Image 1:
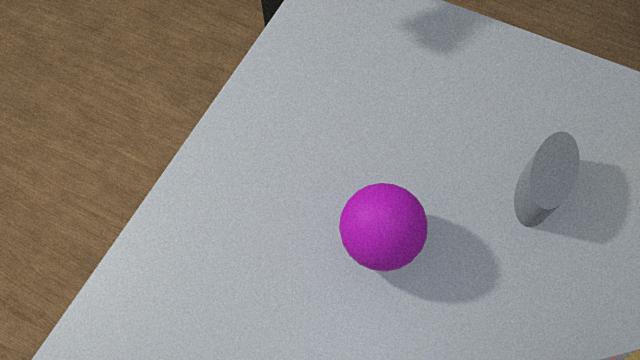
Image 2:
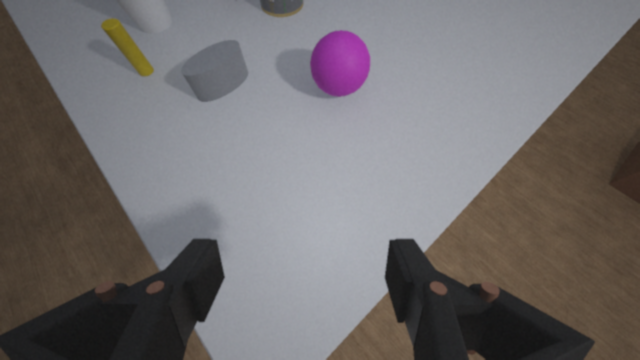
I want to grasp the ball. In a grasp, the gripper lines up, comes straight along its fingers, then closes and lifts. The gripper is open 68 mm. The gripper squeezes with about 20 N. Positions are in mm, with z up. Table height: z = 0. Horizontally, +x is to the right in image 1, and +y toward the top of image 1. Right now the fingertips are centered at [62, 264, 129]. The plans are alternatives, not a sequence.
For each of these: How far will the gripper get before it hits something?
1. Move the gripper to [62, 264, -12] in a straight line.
About 121 mm
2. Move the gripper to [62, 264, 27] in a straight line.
All the way
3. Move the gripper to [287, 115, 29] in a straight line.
About 273 mm
